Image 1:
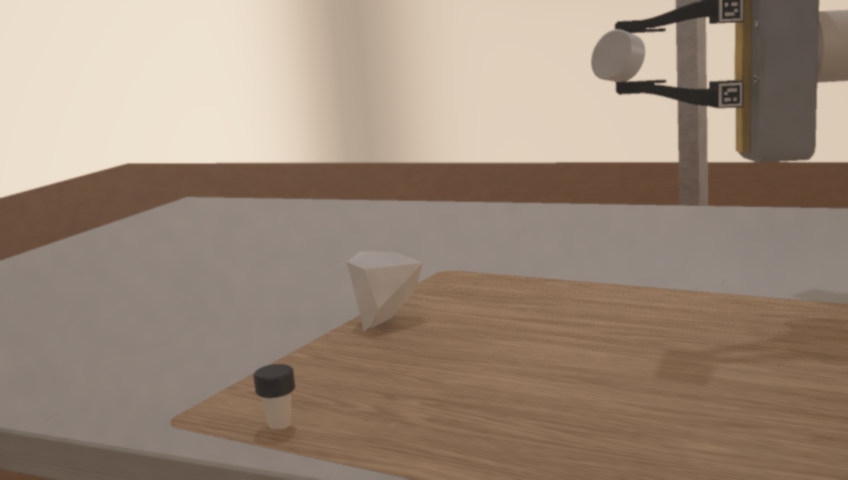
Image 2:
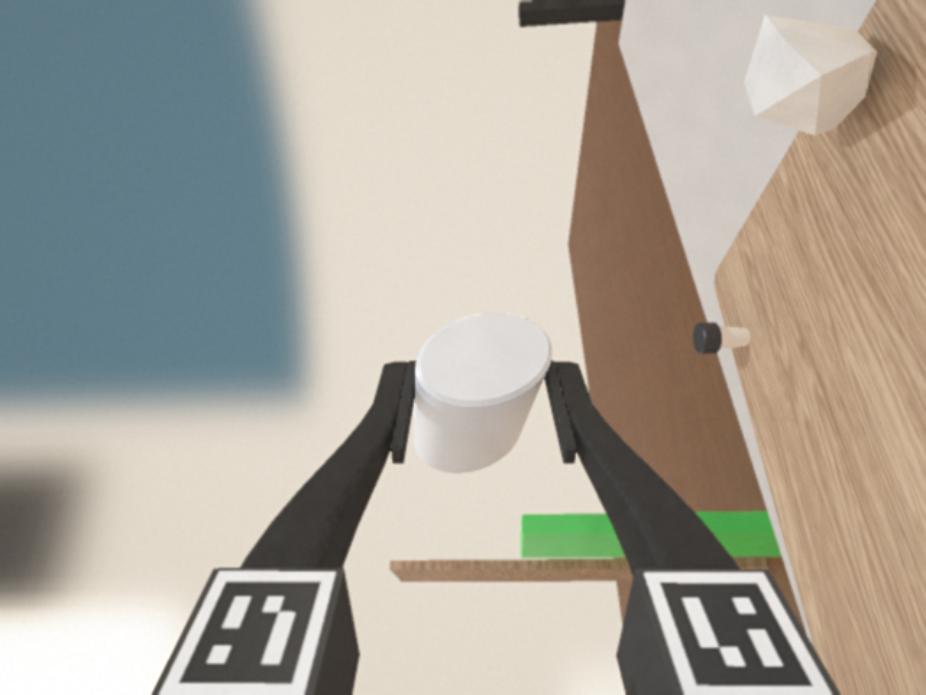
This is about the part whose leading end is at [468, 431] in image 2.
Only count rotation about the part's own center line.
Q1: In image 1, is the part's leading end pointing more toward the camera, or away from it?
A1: toward

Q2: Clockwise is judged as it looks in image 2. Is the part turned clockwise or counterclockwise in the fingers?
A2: counterclockwise

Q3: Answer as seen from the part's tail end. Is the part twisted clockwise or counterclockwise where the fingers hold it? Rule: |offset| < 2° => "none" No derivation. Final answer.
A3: counterclockwise
